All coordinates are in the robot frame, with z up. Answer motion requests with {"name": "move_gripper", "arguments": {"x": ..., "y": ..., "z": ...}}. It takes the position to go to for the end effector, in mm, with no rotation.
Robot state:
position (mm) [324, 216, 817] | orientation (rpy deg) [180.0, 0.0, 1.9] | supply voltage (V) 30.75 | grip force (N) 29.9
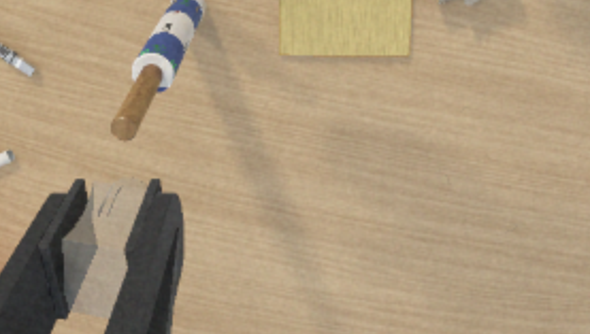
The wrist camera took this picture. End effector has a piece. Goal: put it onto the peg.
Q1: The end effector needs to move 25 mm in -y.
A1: {"name": "move_gripper", "arguments": {"x": 324, "y": 191, "z": 817}}

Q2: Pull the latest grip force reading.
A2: 29.9 N
